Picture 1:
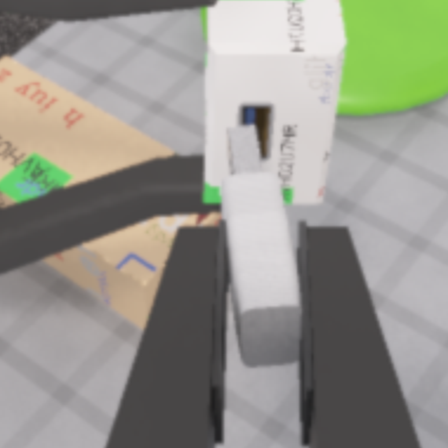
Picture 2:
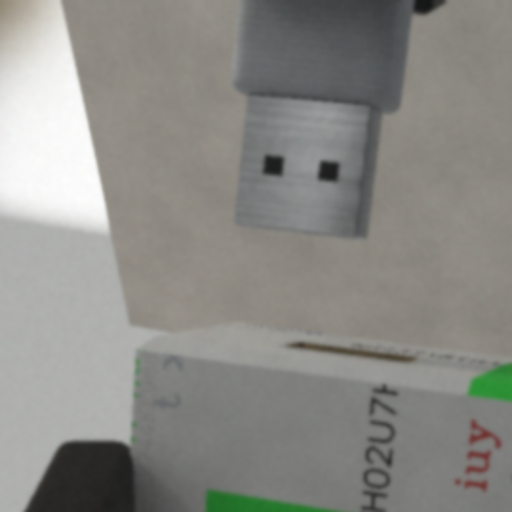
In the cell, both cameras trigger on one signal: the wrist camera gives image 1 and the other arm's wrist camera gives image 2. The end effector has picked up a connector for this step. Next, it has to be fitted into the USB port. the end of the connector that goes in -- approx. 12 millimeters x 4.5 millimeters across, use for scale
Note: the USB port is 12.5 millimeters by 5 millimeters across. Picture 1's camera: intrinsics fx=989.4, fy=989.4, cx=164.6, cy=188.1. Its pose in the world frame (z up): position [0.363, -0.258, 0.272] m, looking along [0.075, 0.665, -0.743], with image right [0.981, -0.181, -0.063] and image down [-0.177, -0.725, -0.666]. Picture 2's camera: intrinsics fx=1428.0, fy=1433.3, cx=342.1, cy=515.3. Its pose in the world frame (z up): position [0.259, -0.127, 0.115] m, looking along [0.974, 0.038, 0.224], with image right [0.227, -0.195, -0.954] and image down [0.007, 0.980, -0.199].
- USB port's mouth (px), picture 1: [254, 132]

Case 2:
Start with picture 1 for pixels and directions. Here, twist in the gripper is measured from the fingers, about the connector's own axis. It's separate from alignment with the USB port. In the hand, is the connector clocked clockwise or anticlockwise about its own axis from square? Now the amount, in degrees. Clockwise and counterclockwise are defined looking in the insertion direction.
0.0°
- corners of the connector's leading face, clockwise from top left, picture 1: [226, 126], [254, 124], [255, 176], [228, 178]
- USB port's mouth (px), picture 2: [352, 352]
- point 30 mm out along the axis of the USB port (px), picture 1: [260, 261]
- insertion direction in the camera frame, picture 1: [0.03, -0.71, 0.70]
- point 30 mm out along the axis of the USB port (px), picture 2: [382, 24]
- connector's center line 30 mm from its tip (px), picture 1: [264, 294]

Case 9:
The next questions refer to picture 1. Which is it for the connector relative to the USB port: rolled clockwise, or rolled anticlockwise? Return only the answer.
anticlockwise

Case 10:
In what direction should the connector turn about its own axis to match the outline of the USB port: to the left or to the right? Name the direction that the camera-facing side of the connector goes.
right
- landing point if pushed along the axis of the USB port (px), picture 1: [240, 109]
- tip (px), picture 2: [300, 233]
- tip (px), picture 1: [241, 152]
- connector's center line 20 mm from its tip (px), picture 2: [326, 11]
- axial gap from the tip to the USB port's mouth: 10.7 mm
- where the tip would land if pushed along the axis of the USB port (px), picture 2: [290, 348]

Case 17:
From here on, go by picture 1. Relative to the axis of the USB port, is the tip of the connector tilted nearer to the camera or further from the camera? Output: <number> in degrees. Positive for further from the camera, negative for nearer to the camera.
-0.5

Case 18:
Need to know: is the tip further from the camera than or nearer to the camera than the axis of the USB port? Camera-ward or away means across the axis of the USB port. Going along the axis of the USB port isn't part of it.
nearer

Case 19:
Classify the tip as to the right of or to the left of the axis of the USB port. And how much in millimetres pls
left, 2.4 mm

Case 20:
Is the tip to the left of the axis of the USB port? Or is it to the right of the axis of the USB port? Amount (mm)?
left, 2.4 mm
